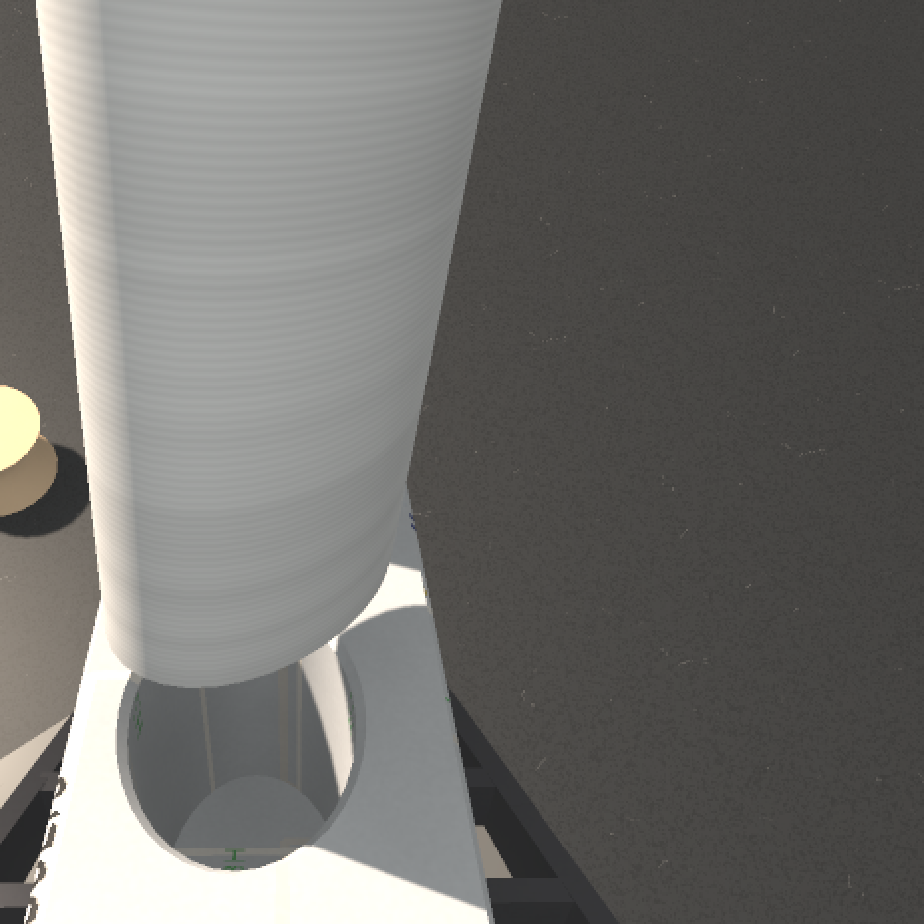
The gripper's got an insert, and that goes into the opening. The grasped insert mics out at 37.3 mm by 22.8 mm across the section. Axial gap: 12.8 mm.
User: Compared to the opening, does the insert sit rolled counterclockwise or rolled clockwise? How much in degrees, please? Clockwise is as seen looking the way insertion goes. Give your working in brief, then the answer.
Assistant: Across its tip, its midline runs from [174, 538] to [350, 615]
Matched to the opening, that would run from [154, 569] to [362, 581]
So it's rolled about 31° clockwise
So: 31° clockwise
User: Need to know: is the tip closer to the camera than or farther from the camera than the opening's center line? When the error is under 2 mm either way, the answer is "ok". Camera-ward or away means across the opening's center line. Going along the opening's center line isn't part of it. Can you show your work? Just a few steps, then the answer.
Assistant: Tip at [258, 575], opening at [242, 709]
Gap along the axis ≈ 12.8 mm
Pushed straight in, it lands at [262, 670]
Its miss has a component of 38.1 px farther from the camera
Scale that way ≈ 6.57 px/mm
Offset = 38.1 / 6.57 = 5.8 mm
So: farther
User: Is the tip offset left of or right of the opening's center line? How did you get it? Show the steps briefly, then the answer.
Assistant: Tip at [258, 575], opening at [242, 709]
Gap along the axis ≈ 12.8 mm
Pushed straight in, it lands at [262, 670]
Its miss has a component of 22.1 px right
Scale that way ≈ 9.39 px/mm
Offset = 22.1 / 9.39 = 2.4 mm
So: right
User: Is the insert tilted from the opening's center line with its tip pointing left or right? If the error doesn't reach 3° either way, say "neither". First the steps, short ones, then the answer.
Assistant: Tip at [258, 575]
30 mm back along its center line: [278, 243]
If it were straight, that would be at [246, 241]
The difference has a component of 31.7 px right
At about 13.77 px/mm, that's 31.7 / 13.77 = 2.3 mm
Its tail end leans asin(2.3 / 30) = 4° that way, so its tip points left
So: left
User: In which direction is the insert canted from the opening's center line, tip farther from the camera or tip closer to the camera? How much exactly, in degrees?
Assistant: 1° farther
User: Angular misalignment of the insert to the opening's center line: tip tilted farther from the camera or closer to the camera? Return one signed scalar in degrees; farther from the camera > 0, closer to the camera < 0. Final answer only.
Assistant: +1
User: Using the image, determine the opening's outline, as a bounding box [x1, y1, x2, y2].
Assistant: [126, 596, 356, 862]
